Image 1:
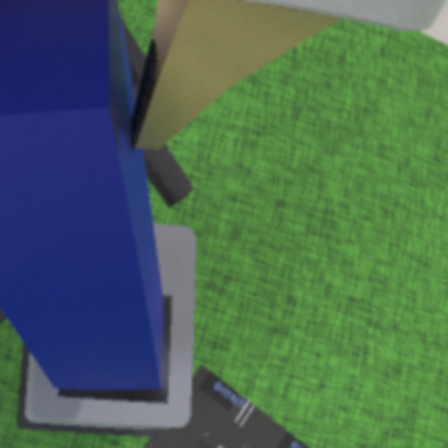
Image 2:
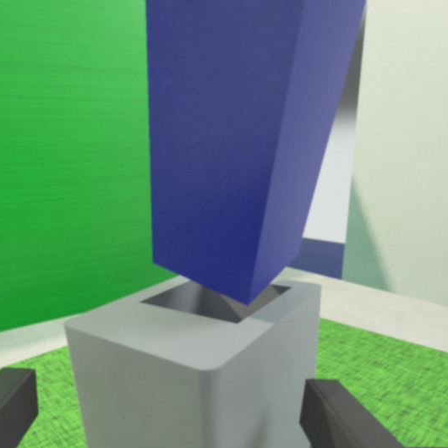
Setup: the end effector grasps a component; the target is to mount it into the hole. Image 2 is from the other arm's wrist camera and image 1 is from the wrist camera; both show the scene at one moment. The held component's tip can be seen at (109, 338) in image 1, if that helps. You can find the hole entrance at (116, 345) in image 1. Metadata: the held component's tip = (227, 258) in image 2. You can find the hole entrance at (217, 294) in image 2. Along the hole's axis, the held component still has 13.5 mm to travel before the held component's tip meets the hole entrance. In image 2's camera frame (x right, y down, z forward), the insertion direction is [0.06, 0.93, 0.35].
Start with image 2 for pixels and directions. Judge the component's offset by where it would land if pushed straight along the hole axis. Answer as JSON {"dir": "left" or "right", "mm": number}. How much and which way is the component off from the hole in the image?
{"dir": "right", "mm": 4}

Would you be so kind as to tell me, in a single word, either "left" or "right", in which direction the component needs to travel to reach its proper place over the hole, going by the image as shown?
left

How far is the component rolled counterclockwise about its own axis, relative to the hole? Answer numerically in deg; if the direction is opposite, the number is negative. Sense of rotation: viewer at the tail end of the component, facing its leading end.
1

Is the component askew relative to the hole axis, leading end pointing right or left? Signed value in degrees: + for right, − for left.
-7

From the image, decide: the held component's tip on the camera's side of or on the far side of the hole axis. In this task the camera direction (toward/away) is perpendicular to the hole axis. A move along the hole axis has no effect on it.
Camera's side

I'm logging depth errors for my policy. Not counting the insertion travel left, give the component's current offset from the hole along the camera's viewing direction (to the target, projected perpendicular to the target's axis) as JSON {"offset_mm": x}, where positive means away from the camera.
{"offset_mm": -3}

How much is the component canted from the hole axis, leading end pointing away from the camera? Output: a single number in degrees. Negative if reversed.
19

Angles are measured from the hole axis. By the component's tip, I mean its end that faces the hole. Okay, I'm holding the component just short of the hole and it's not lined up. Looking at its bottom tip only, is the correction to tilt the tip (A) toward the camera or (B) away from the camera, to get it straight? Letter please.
A
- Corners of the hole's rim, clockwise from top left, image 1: (65, 286), (172, 295), (167, 403), (57, 396)
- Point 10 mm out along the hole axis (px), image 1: (121, 341)
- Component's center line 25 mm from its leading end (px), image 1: (99, 310)
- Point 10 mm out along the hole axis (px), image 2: (216, 267)
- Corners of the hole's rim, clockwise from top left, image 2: (138, 302), (203, 274), (292, 287), (237, 324)
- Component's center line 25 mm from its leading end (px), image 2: (236, 187)
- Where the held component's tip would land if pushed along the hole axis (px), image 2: (227, 296)
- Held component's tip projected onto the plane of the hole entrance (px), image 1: (104, 343)

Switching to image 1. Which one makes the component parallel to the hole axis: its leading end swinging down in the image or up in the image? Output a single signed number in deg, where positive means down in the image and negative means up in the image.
-13

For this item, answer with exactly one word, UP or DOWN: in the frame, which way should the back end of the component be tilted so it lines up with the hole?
DOWN
